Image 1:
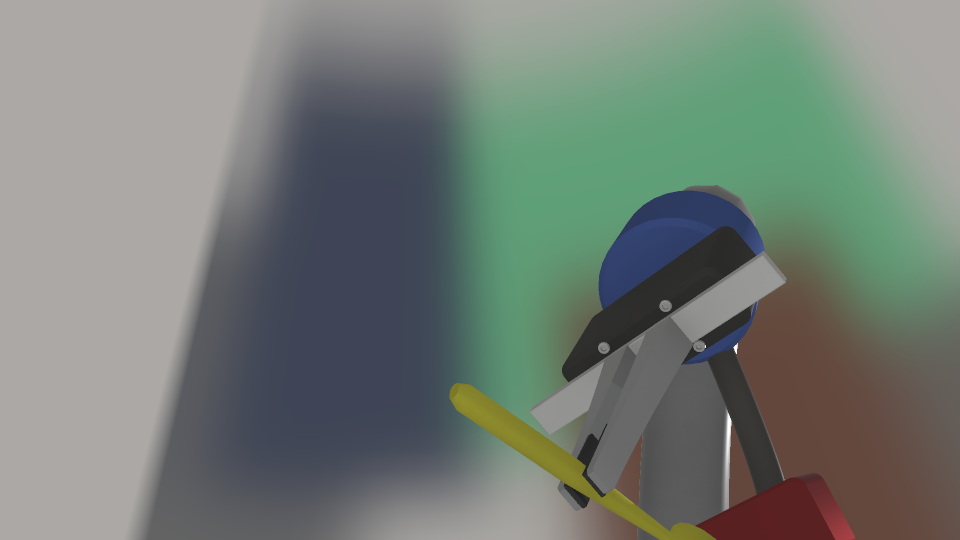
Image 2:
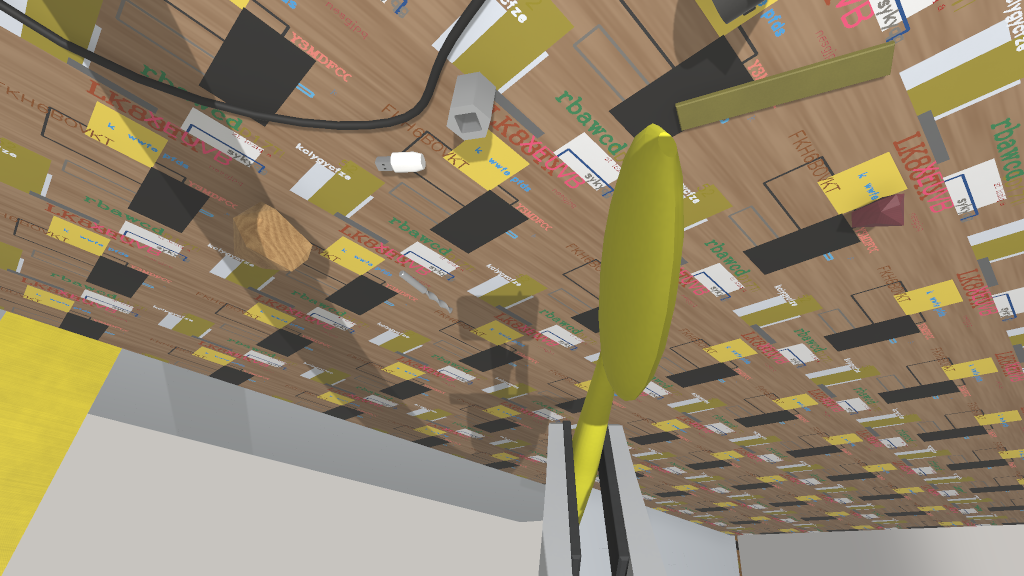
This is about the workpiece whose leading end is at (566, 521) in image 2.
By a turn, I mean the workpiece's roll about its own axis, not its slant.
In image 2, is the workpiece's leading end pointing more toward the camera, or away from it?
away
